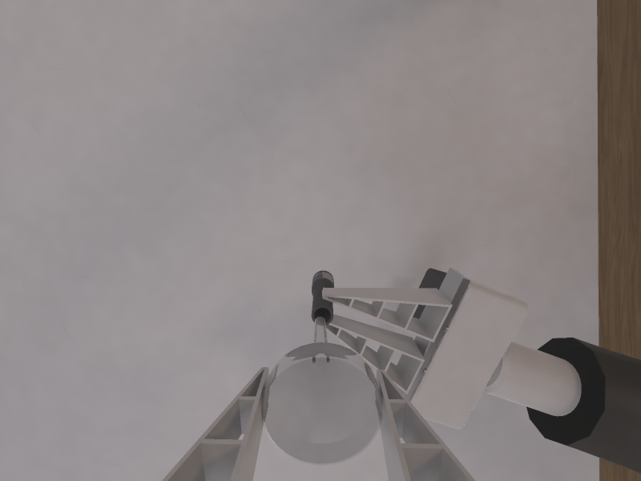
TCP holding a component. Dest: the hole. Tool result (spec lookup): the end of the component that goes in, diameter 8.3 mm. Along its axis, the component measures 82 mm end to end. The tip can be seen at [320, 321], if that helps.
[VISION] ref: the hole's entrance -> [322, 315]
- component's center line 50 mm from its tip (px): [321, 365]
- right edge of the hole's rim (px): [330, 315]
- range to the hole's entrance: 21.4 cm
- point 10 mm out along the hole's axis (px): [322, 323]
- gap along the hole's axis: 6.6 mm
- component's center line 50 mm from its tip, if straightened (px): [318, 371]
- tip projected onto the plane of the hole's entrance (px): [320, 316]
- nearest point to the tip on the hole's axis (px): [322, 320]
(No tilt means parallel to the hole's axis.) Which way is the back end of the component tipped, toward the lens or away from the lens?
Toward the lens
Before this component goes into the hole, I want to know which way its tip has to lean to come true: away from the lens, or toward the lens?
Toward the lens
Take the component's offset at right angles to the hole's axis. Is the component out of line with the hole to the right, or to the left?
left
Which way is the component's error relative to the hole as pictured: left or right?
Left
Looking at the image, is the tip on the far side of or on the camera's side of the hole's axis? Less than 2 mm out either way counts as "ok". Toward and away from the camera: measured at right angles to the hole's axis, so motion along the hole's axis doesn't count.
ok
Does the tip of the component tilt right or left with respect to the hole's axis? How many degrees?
left, 1°
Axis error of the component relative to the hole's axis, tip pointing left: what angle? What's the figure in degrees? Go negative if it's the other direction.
1
